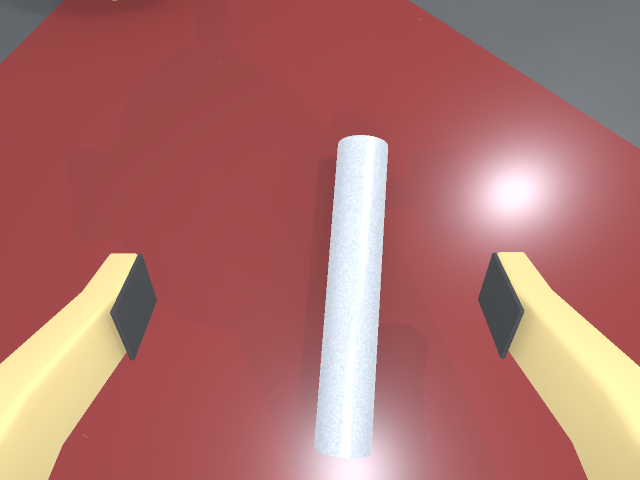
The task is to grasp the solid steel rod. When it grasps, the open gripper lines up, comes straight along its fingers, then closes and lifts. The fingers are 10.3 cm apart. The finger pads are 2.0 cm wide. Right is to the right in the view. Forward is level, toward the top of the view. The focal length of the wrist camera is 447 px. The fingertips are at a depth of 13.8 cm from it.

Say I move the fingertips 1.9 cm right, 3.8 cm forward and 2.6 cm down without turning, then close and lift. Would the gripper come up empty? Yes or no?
No

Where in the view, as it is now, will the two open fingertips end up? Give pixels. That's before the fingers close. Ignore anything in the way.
(232, 185) and (501, 184)

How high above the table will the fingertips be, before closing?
1.5 cm

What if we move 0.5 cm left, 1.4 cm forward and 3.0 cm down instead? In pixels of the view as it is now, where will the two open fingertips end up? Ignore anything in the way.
(169, 250) and (441, 249)

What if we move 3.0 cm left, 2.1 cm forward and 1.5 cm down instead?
(85, 222) and (380, 221)

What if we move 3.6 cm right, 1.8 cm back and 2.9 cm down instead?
(276, 335) and (559, 334)

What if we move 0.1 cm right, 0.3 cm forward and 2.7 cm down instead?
(181, 279) and (460, 278)

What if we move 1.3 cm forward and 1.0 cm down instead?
(163, 243) and (471, 242)

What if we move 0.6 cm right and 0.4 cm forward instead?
(169, 265) and (501, 264)
